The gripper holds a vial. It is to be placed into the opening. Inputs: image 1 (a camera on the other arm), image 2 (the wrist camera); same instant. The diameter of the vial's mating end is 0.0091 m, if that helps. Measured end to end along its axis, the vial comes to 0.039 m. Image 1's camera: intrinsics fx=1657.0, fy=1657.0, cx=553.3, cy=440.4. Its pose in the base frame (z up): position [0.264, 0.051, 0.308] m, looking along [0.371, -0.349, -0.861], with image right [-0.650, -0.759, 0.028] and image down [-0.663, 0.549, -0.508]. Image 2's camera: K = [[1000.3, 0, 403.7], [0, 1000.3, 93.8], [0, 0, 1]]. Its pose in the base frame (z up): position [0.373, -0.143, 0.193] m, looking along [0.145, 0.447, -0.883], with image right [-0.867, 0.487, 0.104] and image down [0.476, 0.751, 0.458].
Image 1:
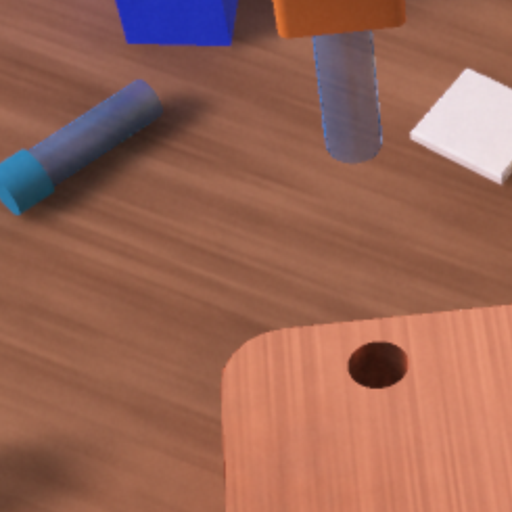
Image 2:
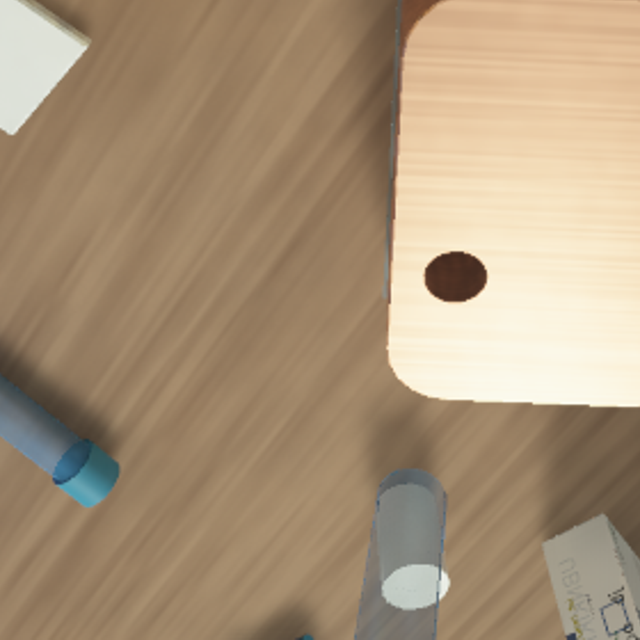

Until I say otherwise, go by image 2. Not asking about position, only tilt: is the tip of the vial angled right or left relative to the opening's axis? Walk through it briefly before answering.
Tip at (413, 490)
10 mm back along its center line: (405, 556)
If it were straight, that would be at (413, 557)
The difference has a component of 8.2 px left
At about 8.16 px/mm, that's 8.2 / 8.16 = 1.0 mm
Its tail end leans asin(1.0 / 10) = 6° that way, so its tip points right
=> right
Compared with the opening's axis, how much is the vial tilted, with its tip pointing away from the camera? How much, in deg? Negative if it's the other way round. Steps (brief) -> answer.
Tip at (413, 490)
10 mm back along its center line: (405, 556)
If it were straight, that would be at (413, 557)
The difference has a component of 0.9 px closer to the camera
At about 5.55 px/mm, that's 0.9 / 5.55 = 0.2 mm
Its tail end leans asin(0.2 / 10) = 1° that way, so its tip points farther from the camera
=> 1
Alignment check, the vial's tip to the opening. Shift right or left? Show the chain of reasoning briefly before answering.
Tip at (413, 490), opening at (455, 277)
Gap along the axis ≈ 46.1 mm
Pushed straight in, it lands at (411, 274)
Its miss has a component of 43.4 px left
Scale that way ≈ 5.8 px/mm
Offset = 43.4 / 5.8 = 7.5 mm
=> right
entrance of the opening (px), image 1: (378, 364)
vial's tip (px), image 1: (354, 147)
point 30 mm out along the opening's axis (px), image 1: (365, 250)
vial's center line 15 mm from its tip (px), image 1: (346, 69)
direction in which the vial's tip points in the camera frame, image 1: [0.00, 0.68, 0.74]
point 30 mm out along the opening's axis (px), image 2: (464, 404)
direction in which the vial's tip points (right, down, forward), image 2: [0.10, -0.44, 0.89]
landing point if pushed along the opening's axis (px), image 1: (375, 333)
